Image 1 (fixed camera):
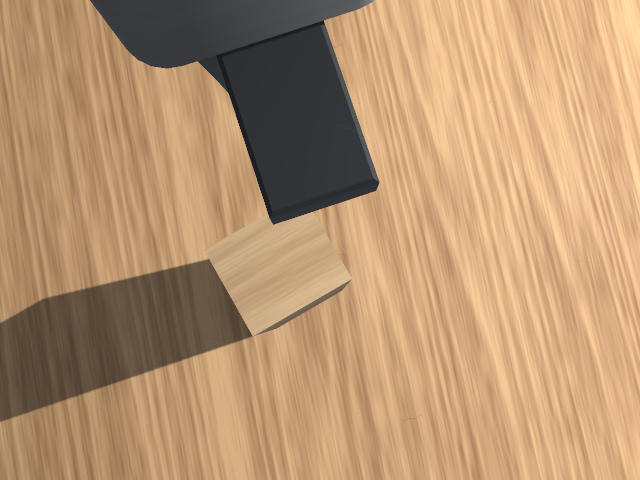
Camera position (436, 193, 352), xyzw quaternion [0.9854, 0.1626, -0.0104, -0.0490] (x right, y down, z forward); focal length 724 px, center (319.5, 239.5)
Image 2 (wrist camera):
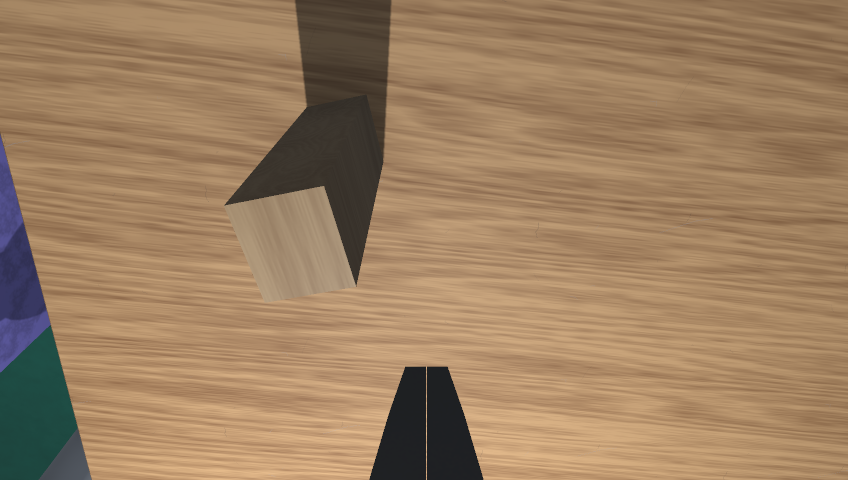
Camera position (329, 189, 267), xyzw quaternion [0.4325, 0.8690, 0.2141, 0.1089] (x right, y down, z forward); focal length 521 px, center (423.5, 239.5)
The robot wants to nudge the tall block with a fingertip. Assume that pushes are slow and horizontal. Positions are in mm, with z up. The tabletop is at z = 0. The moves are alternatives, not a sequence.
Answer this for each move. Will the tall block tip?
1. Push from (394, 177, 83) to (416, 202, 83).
Yes.
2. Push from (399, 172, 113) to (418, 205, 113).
Yes.
